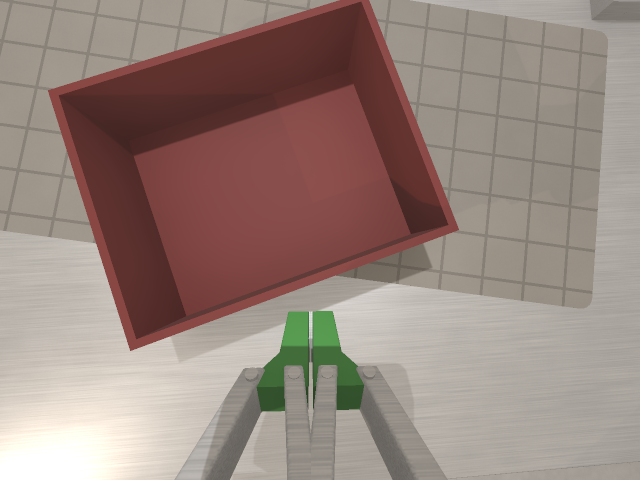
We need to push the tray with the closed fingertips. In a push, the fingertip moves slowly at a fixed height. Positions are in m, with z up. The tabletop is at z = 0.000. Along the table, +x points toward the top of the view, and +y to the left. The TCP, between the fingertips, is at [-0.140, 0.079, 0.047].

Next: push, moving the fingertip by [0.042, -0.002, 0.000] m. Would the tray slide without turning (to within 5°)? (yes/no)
no

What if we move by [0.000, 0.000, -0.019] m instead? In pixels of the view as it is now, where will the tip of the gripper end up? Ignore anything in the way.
[310, 315]

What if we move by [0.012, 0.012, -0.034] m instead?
[291, 289]
